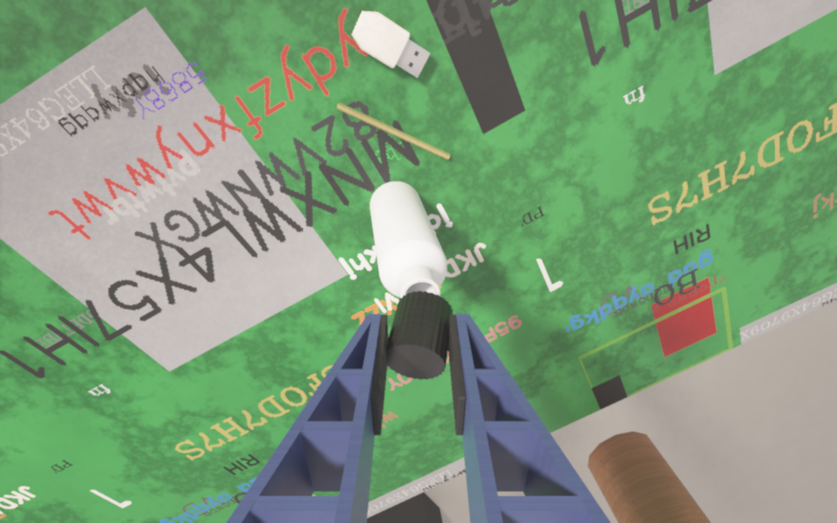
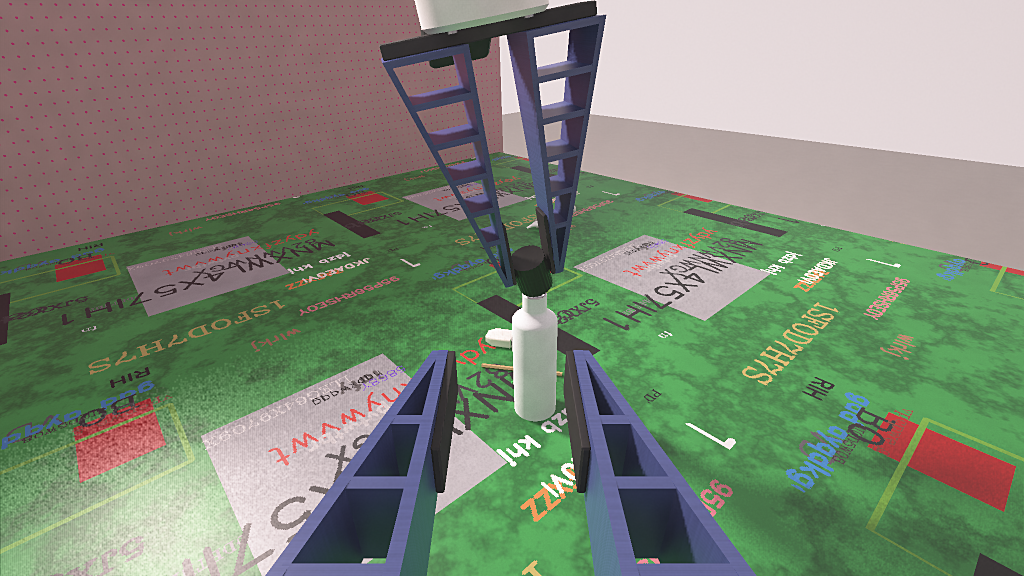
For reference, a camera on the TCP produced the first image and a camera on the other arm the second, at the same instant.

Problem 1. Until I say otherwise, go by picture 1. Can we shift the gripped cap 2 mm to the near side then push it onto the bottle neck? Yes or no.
No. Tilt the gripped cap's back end 21° right and 10° to the near side, pivoting on its leading end. Then make that move, and push it straight on.
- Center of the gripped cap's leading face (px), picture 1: x=425, y=309
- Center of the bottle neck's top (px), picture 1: x=420, y=295
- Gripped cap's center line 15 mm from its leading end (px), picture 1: x=418, y=344
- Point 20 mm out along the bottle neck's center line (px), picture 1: x=430, y=329
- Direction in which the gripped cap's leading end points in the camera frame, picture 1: [0.17, -0.69, 0.70]
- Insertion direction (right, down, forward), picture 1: [-0.15, -0.49, 0.86]
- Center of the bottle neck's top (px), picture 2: x=534, y=293
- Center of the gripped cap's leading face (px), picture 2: x=535, y=284
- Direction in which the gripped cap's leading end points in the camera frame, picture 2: [0.27, 0.65, 0.71]
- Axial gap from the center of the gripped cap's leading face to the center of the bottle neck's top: 7 mm
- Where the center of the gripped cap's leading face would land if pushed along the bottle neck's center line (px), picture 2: x=535, y=294
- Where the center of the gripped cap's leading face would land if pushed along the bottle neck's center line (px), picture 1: x=421, y=299

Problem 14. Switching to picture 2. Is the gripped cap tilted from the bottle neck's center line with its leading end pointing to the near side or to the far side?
Far side

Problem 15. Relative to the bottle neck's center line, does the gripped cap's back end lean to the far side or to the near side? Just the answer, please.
Near side
